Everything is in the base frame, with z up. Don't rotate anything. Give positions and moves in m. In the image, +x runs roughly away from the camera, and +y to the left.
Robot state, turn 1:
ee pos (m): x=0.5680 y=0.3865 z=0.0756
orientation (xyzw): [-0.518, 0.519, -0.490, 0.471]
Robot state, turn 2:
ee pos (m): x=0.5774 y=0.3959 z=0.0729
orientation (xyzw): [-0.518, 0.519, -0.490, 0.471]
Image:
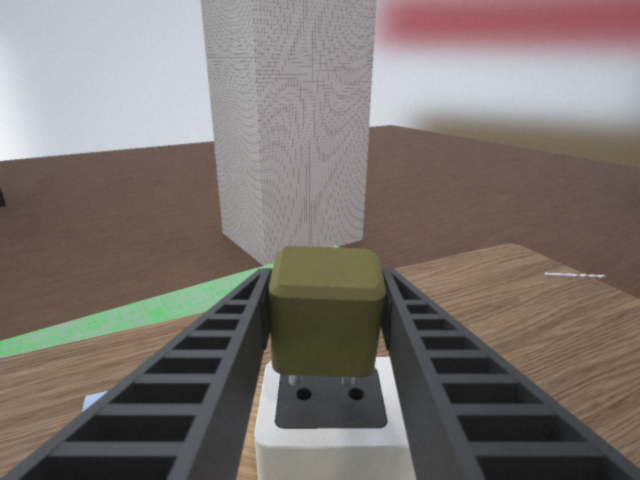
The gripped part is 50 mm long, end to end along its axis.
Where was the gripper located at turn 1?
x=0.5680 y=0.3865 z=0.0756
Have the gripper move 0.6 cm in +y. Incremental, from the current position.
x=0.0000 y=0.0060 z=0.0000
